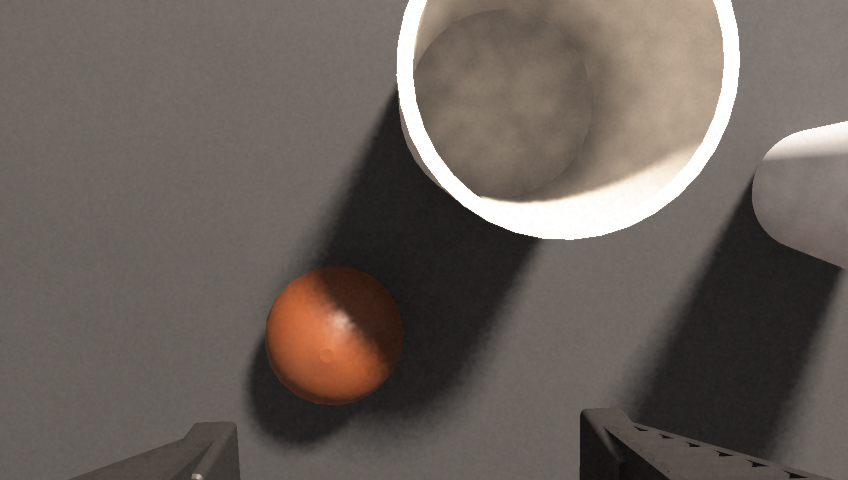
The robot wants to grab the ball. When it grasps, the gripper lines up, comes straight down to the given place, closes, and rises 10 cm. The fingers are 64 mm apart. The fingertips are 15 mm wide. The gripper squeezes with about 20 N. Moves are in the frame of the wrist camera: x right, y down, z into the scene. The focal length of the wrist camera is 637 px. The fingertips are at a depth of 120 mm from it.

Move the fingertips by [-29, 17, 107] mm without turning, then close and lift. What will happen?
It slips out as the fingers close.

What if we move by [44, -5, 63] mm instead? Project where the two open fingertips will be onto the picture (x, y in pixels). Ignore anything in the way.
[458, 369] and [679, 361]

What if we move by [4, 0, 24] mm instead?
[286, 428] and [569, 418]
